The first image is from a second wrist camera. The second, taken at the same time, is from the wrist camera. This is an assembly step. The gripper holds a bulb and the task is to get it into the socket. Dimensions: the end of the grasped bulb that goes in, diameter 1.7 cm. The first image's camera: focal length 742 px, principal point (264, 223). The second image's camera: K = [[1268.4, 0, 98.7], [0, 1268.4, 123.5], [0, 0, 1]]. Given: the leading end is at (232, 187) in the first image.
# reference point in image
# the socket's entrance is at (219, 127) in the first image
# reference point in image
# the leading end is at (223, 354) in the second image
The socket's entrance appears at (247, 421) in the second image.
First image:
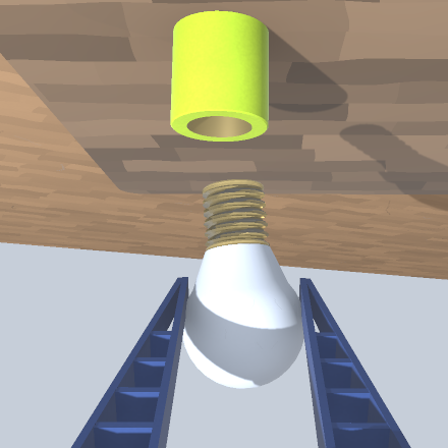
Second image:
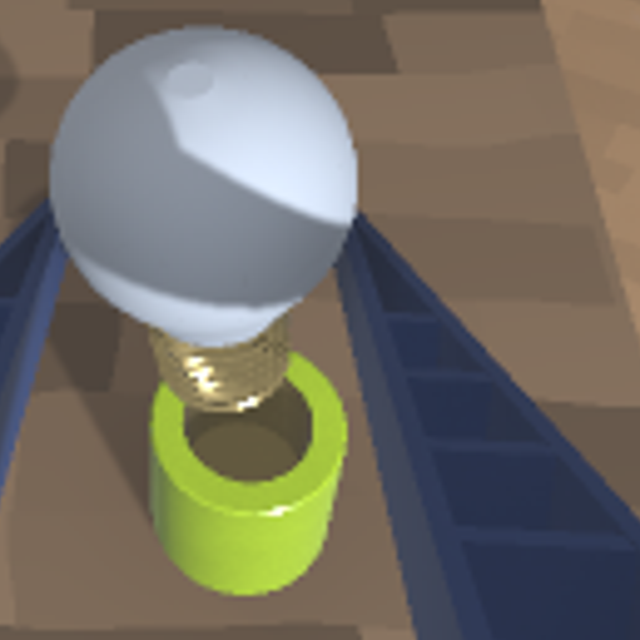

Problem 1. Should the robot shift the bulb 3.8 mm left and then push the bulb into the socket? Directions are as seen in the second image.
No. That move goes the wrong way. Tilt the bulb's rear end 5 degrees right and 2 degrees farther from the camera, pivoting on its leading end. Shift the bulb 3.8 mm right. Then guide it straight in.
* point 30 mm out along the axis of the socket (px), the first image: (217, 237)
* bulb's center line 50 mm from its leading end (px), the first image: (247, 380)
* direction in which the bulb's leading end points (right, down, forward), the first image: [-0.08, -0.97, 0.22]
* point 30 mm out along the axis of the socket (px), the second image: (259, 298)
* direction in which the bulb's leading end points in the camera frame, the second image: [0.13, 0.63, 0.76]
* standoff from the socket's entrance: 16.6 mm
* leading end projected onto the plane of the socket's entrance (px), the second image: (219, 418)
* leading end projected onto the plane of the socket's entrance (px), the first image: (233, 127)
